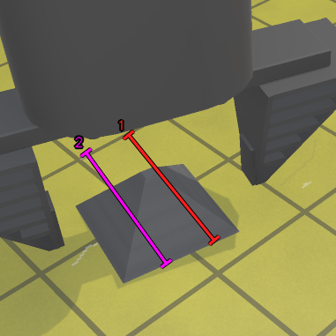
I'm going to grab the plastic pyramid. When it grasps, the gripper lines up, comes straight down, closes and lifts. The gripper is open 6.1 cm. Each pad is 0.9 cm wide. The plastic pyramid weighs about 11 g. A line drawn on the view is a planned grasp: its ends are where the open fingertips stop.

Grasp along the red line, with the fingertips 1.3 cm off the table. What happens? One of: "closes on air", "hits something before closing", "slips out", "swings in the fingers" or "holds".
slips out
